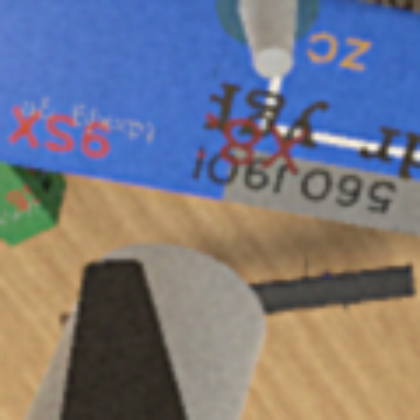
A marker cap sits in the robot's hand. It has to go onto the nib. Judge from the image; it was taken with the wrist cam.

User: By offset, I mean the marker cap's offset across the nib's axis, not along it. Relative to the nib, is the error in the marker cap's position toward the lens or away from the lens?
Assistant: Away from the lens
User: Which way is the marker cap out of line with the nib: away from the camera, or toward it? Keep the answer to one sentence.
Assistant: It is out of line away from the camera.
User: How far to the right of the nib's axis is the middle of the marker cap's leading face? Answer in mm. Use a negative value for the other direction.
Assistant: -11
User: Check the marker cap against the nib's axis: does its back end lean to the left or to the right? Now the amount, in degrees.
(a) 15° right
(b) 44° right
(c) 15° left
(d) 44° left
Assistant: c
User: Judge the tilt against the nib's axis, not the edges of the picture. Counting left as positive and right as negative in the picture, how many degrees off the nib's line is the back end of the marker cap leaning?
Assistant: 15°
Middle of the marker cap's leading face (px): (175, 310)
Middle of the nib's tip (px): (273, 63)
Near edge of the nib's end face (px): (273, 47)
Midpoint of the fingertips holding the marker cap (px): (119, 358)
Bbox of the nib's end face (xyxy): [255, 47, 291, 78]
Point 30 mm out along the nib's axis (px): (290, 256)
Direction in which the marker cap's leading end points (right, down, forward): [0.22, -0.69, 0.70]
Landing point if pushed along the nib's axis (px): (175, 128)
